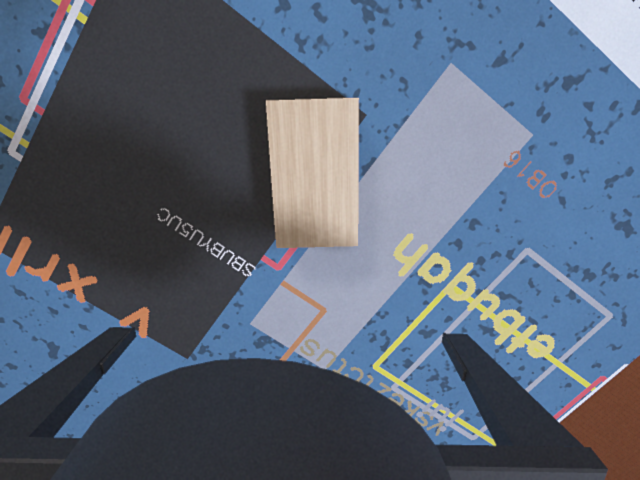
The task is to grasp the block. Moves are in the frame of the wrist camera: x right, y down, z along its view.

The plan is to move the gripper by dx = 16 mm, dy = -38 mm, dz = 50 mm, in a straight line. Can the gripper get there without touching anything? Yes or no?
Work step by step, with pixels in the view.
Path of the gripper's tip: (289, 334) to (330, 231)
Height above the table: 65 mm to 6 mm
Nothing is in the way.
Answer: Yes
